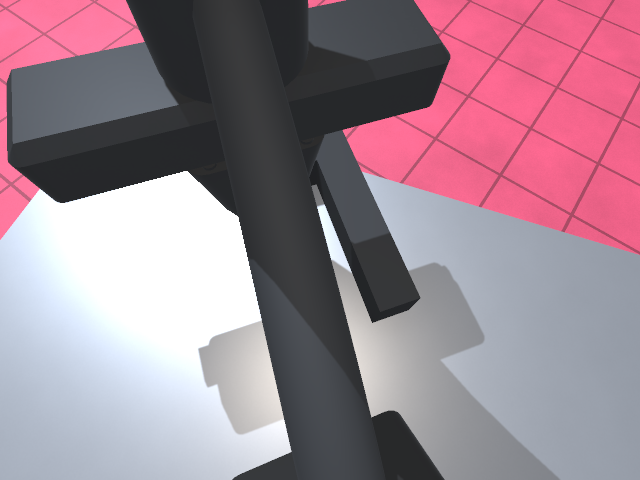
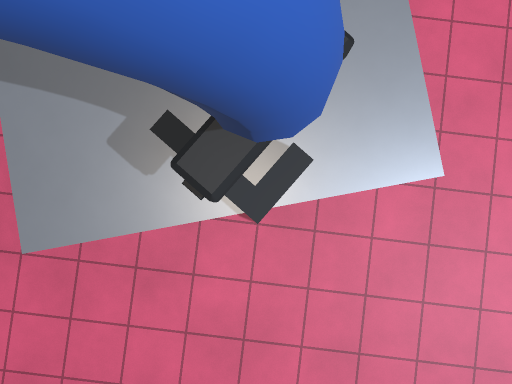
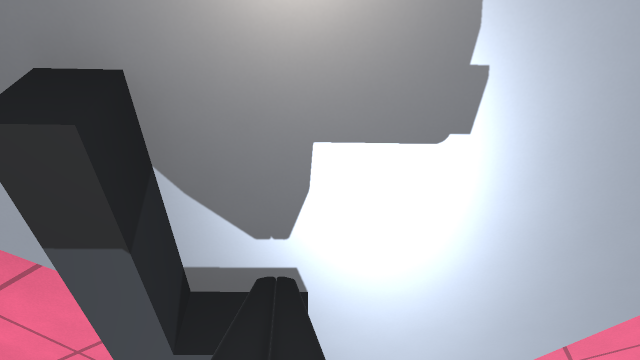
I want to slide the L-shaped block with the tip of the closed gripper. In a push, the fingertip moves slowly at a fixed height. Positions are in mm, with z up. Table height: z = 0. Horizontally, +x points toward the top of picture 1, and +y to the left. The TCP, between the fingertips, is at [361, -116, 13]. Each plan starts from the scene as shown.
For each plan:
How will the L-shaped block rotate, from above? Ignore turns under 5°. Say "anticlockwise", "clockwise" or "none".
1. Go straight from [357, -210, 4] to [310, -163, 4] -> clockwise
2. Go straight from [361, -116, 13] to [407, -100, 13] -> clockwise
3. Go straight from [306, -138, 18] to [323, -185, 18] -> anticlockwise
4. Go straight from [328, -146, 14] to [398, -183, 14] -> anticlockwise
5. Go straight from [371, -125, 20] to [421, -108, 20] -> clockwise
